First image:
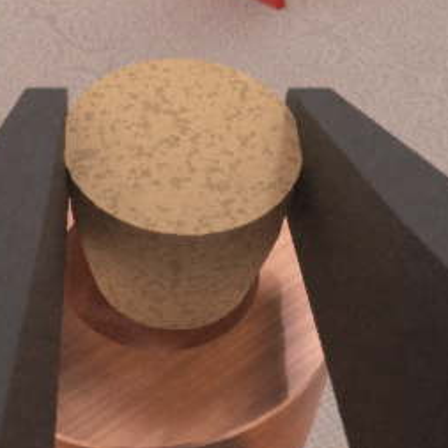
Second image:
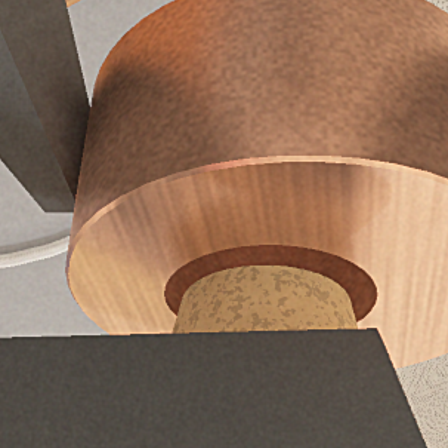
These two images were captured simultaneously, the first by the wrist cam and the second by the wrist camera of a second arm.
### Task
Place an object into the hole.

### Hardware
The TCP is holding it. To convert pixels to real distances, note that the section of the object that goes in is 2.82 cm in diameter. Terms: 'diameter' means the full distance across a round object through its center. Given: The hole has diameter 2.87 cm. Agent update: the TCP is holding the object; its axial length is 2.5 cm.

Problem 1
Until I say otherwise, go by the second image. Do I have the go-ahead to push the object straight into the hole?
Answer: No. Move the object 0.6 mm right and 1.9 mm toward the camera. Then slide it straight in.

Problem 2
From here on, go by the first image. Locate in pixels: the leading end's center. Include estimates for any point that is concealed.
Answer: [172, 260]

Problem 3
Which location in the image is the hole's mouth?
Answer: [158, 264]

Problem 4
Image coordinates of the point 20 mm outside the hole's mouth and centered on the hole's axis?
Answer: [165, 170]

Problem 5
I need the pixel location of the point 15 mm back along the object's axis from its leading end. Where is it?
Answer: [177, 192]

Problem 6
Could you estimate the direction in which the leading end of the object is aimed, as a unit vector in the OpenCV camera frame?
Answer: [0.00, 0.70, 0.72]

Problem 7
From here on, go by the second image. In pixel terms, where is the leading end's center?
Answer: [266, 306]

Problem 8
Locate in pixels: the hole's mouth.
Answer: [270, 298]

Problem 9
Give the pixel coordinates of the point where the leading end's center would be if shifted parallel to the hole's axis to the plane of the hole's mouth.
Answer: [266, 305]

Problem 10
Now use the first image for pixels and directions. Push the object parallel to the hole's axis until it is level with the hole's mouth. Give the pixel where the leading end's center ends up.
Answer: [172, 261]

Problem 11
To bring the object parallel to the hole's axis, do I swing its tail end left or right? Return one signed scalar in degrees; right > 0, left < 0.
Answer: 0
